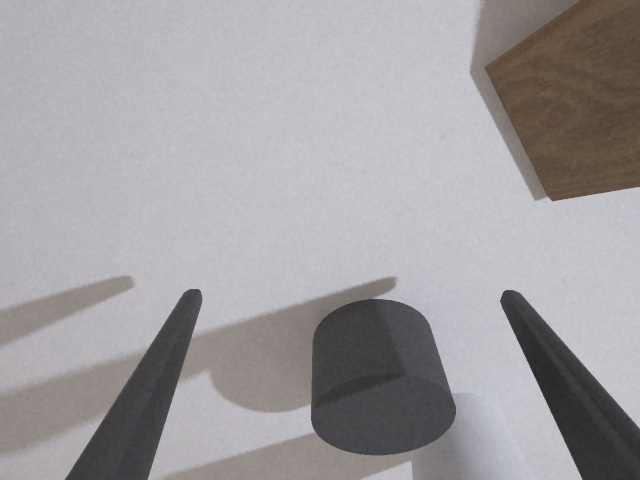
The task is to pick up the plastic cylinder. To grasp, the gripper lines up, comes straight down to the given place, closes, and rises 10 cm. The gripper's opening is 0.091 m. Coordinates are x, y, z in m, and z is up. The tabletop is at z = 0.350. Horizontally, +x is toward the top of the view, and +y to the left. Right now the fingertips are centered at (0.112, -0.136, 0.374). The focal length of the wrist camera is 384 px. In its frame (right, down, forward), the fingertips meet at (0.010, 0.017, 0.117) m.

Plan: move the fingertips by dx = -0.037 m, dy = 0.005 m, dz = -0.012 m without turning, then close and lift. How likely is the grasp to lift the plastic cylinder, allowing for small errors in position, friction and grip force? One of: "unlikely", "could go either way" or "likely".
could go either way
